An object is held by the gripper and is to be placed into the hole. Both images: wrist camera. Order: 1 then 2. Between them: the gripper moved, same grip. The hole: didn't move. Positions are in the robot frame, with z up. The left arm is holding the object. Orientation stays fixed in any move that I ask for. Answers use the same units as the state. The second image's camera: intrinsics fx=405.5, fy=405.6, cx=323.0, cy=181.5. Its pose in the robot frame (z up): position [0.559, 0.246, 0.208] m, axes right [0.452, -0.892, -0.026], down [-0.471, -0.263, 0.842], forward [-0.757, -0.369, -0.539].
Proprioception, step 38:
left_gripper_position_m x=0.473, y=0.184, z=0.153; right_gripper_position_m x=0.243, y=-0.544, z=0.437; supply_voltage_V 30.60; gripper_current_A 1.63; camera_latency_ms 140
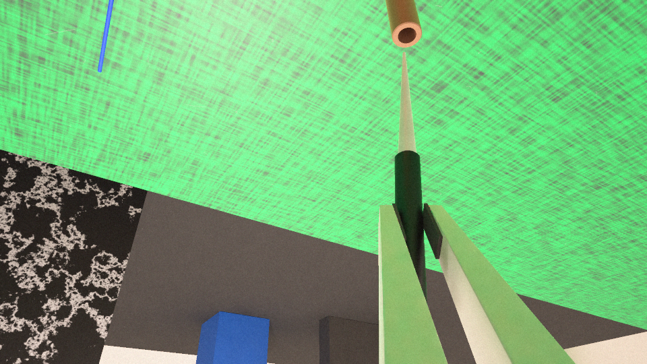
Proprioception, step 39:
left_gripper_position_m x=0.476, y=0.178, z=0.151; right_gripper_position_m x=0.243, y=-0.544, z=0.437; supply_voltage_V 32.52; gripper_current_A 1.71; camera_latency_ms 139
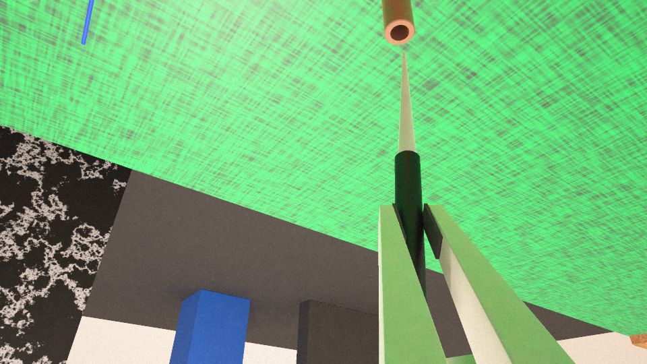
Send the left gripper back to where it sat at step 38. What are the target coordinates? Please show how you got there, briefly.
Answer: Now at x=0.476, y=0.178, z=0.151
Move by x=-0.003, y=0.006, z=0.002
x: 0.476 - 0.003 = 0.473
y: 0.178 + 0.006 = 0.184
z: 0.151 + 0.002 = 0.153
Answer: x=0.473, y=0.184, z=0.153
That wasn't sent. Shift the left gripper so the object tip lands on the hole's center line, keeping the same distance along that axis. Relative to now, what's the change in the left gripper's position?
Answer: x=-0.002, y=-0.001, z=0.000
